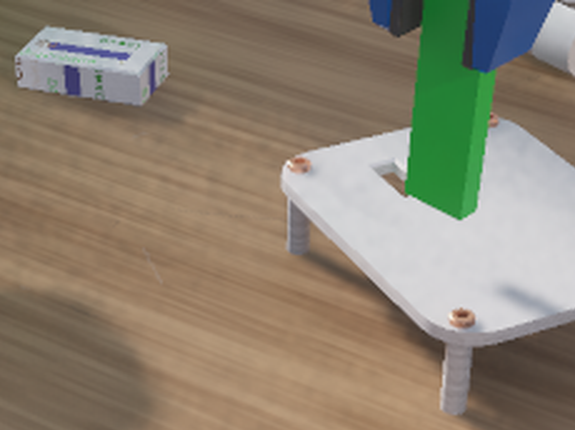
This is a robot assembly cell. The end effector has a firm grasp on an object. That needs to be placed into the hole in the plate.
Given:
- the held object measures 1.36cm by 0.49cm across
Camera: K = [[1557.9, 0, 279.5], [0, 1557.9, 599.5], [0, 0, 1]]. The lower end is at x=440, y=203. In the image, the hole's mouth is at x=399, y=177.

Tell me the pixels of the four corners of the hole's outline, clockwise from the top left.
x=371, y=165, x=394, y=159, x=428, y=189, x=405, y=195

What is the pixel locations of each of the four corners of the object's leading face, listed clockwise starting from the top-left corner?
x=404, y=194, x=420, y=184, x=476, y=212, x=460, y=222

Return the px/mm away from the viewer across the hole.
2.3

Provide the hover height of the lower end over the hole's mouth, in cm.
1.11 cm

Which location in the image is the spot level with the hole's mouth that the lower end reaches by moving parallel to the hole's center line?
x=435, y=254

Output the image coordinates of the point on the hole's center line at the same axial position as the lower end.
x=402, y=127

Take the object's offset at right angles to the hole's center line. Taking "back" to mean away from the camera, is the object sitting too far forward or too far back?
too far forward

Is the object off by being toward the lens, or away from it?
Toward the lens, 30.1 mm.

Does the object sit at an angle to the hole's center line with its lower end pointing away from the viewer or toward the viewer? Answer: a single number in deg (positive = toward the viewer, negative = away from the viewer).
-2

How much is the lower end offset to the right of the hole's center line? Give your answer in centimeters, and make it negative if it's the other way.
0.83

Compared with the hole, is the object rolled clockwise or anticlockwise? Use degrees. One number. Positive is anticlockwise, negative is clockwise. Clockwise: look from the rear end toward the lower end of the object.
20

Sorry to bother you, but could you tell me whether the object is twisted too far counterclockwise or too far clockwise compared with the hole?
Counterclockwise

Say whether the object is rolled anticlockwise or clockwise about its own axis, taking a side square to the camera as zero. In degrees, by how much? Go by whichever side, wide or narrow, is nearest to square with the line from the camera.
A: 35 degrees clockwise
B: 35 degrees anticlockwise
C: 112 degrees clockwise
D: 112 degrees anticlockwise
A
